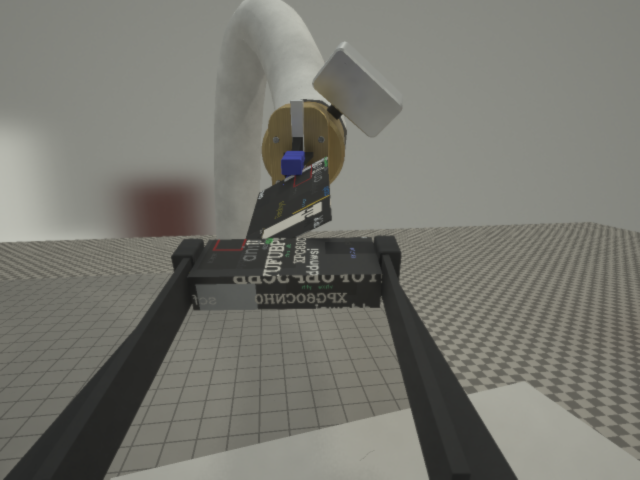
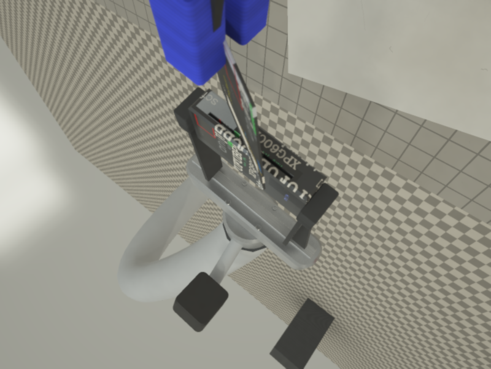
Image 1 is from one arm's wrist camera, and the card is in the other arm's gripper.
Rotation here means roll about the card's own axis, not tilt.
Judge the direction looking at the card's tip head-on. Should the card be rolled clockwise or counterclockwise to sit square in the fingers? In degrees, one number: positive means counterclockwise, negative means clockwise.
-28
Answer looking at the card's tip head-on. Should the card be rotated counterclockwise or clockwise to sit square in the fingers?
clockwise
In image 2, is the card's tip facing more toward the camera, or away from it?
away
